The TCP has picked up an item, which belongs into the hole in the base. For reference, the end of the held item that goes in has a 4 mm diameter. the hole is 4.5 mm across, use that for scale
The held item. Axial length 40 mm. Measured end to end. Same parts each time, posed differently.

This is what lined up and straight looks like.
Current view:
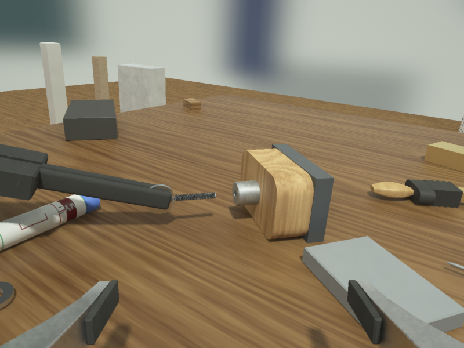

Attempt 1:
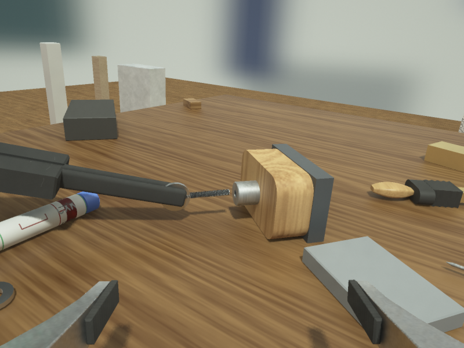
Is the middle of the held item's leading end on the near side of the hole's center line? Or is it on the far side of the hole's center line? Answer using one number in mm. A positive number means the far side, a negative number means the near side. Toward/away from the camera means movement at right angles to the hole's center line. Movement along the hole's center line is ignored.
3
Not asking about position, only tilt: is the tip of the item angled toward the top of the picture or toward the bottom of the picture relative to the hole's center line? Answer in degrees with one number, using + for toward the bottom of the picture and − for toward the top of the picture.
-1
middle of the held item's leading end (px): (229, 192)
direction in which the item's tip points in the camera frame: [0.97, -0.07, 0.21]

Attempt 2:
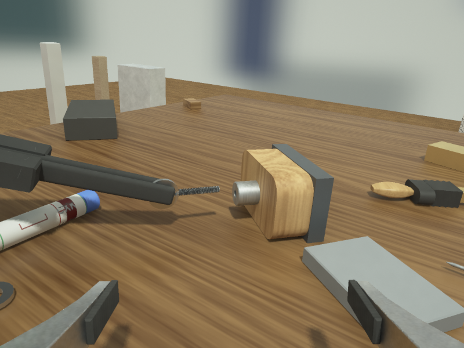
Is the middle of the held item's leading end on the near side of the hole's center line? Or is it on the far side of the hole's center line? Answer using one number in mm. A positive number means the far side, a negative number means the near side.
-3
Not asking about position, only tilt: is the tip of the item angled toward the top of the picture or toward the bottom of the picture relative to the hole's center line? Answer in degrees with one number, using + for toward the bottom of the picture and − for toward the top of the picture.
-1
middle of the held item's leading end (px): (218, 189)
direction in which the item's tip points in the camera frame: [0.95, -0.07, 0.31]

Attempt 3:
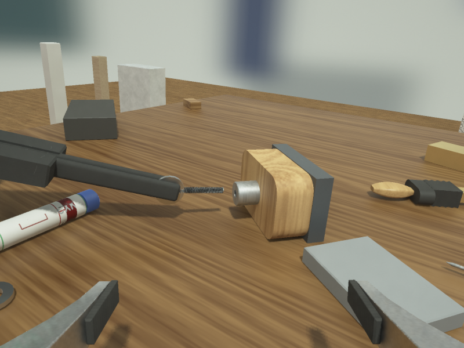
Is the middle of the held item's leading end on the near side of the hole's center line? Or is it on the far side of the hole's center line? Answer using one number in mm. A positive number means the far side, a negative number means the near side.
5
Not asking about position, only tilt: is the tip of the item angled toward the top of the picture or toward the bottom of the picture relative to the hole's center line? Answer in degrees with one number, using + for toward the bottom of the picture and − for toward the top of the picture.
4
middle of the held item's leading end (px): (223, 190)
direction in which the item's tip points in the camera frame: [0.97, 0.02, 0.25]

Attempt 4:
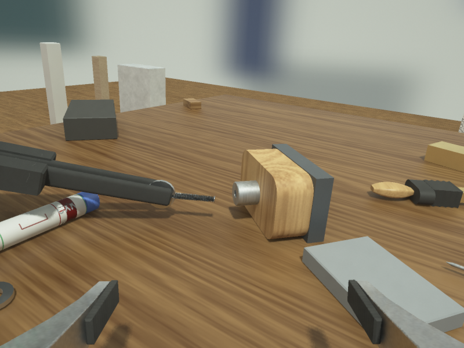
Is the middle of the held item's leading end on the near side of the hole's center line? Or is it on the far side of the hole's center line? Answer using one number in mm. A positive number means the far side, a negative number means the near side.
2
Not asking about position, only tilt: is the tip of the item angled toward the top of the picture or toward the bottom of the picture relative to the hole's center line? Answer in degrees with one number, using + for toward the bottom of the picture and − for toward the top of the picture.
9
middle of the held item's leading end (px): (214, 199)
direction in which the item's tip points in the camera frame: [1.00, 0.09, -0.03]
